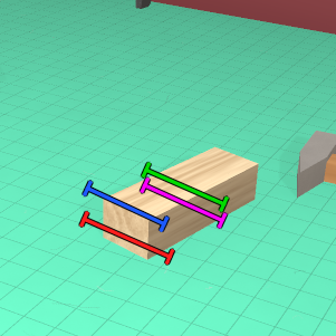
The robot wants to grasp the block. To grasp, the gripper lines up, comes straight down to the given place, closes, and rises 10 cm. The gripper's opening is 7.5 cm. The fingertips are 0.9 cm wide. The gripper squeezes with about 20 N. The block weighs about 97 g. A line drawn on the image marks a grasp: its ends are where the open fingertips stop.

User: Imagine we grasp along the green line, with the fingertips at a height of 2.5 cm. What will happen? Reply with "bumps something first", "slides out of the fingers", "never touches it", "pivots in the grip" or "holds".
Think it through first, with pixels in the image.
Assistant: Open fingertips: [146, 169] and [223, 204]
Way in: clear.
The fingers overlap it by 0.6 cm from their tips.
Width at the pads: 4.1 cm
Once gripped, the pads press on it head-on.
Weight: about 97 g
Center of mass: [183, 199], 0.1 cm horizontally from the middle of where it's gripped
The pads can hold that.
Answer: holds
